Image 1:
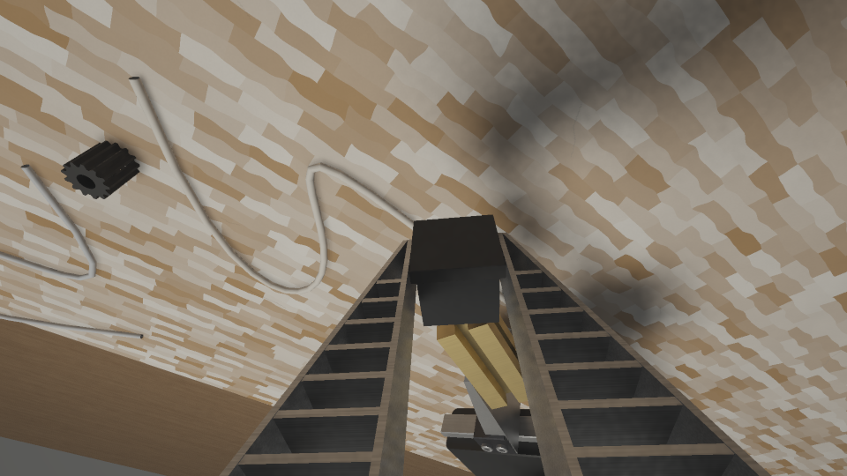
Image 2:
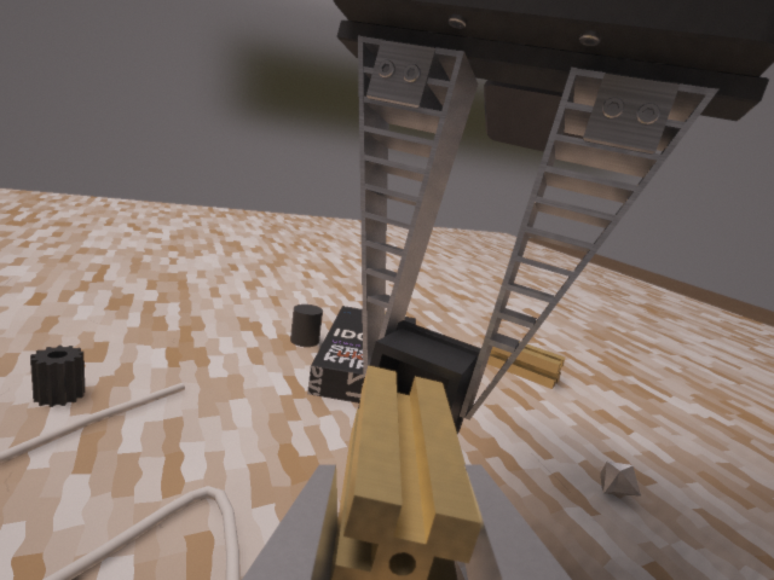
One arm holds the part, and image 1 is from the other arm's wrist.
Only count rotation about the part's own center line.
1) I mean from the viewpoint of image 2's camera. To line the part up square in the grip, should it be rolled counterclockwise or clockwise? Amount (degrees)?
Counterclockwise, 14.1 degrees
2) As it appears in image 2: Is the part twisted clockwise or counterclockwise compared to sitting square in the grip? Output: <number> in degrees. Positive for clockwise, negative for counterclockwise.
14.1
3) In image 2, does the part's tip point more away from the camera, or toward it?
Away
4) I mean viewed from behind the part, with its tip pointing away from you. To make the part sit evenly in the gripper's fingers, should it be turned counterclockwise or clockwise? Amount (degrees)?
Counterclockwise, 14.1 degrees
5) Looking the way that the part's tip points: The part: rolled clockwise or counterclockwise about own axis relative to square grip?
Clockwise
